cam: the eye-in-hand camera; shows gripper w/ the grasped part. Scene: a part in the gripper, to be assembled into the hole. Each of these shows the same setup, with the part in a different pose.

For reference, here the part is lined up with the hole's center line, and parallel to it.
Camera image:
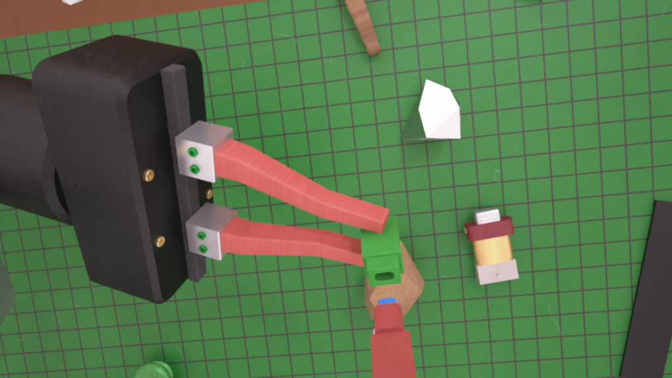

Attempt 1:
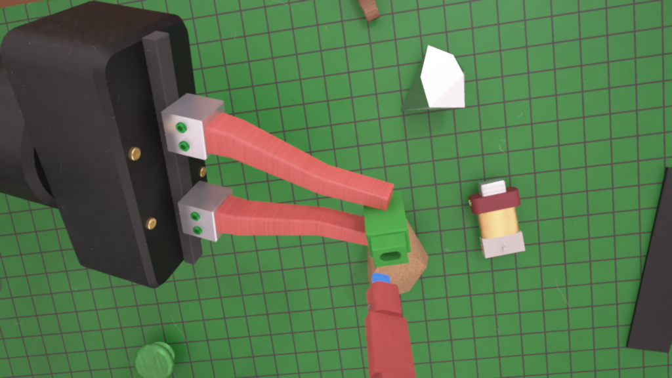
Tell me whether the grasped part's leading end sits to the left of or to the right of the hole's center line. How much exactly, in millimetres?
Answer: 4.0 mm left
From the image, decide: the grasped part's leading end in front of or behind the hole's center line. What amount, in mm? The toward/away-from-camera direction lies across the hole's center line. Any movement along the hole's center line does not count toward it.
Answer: 0.6 mm behind

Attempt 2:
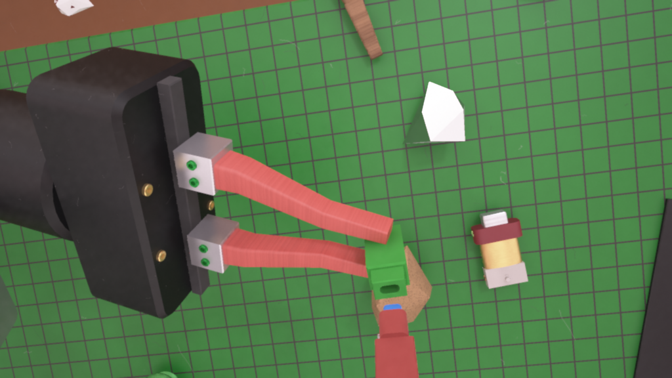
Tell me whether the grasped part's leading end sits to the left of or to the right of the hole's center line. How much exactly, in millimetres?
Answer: 0.2 mm right
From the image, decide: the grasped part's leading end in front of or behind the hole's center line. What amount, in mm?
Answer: 1.8 mm behind

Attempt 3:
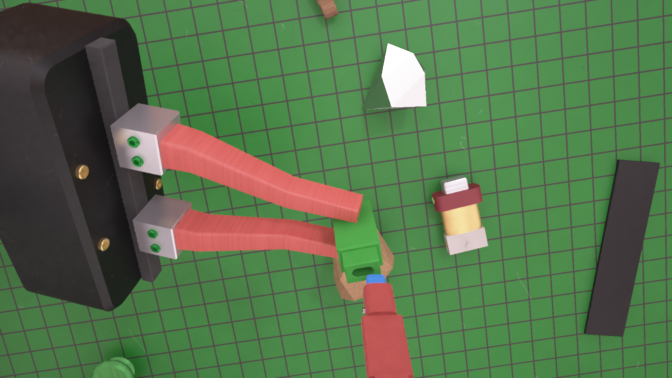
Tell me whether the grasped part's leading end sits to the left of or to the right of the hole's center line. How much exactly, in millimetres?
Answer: 3.5 mm right
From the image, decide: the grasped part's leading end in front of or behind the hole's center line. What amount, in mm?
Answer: 1.4 mm behind
